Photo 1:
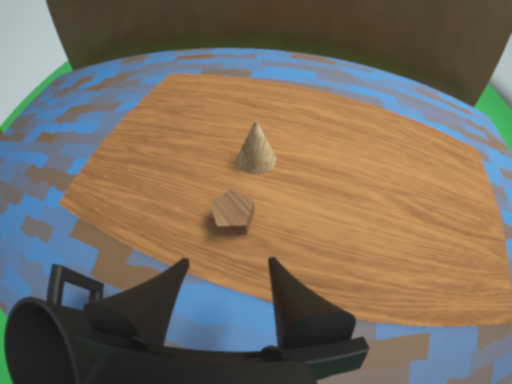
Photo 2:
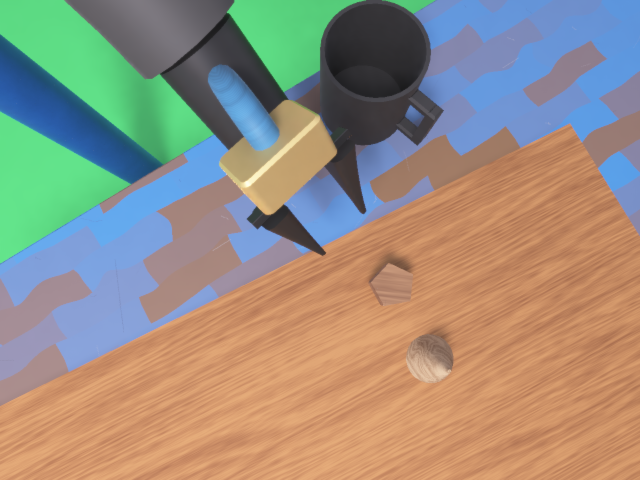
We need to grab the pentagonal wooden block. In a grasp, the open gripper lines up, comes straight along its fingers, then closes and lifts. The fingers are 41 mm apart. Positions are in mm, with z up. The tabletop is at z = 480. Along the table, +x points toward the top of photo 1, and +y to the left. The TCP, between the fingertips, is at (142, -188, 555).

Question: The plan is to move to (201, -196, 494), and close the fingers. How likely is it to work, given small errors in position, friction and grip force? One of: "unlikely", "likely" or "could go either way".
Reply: unlikely

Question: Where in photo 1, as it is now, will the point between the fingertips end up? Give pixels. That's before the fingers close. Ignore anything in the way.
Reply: (250, 214)

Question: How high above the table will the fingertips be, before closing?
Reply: 14 mm

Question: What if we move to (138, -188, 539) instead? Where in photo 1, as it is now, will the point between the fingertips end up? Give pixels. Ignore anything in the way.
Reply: (231, 276)

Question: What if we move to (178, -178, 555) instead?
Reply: (214, 202)
